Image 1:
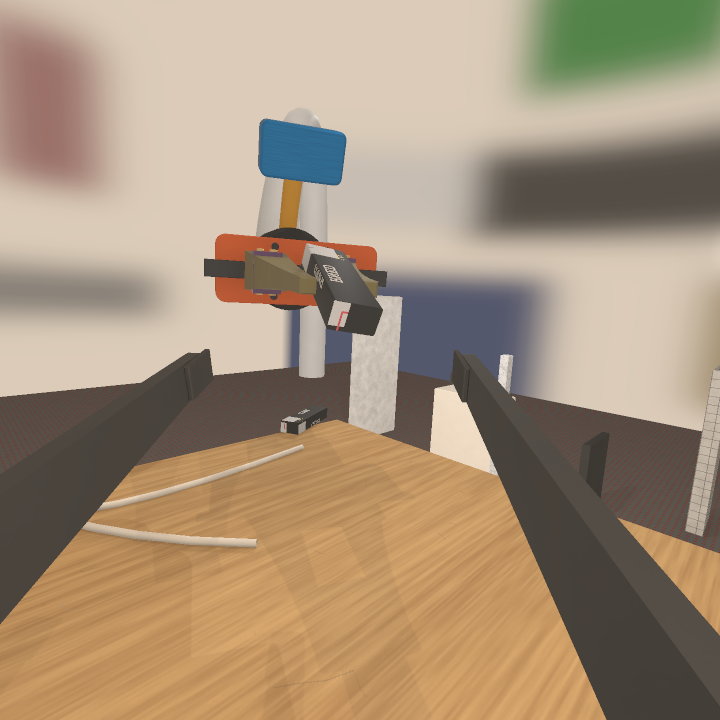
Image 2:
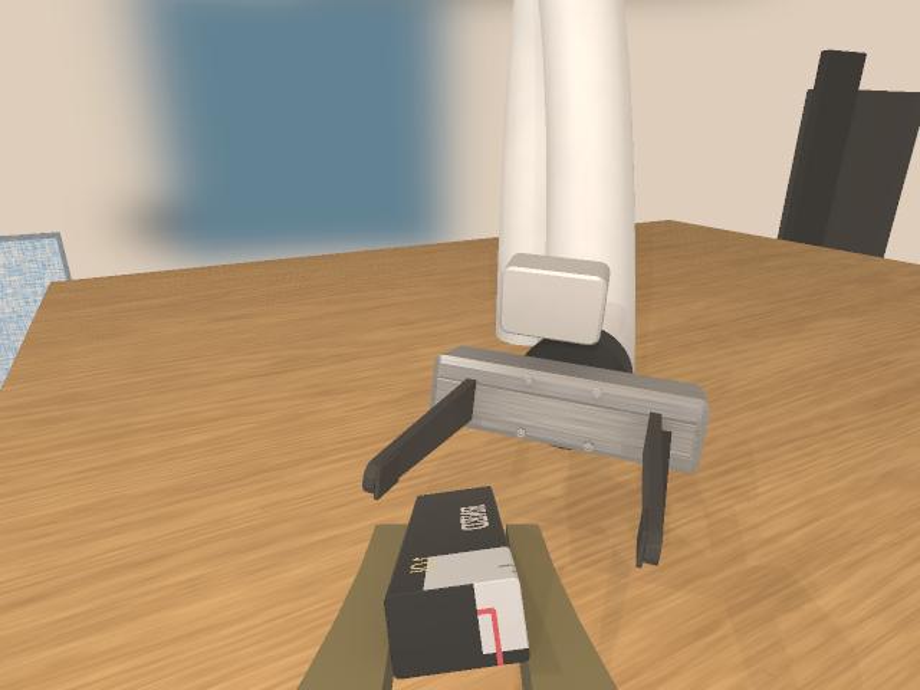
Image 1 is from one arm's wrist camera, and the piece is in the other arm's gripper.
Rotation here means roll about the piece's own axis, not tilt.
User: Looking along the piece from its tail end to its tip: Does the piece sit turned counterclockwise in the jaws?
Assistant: yes
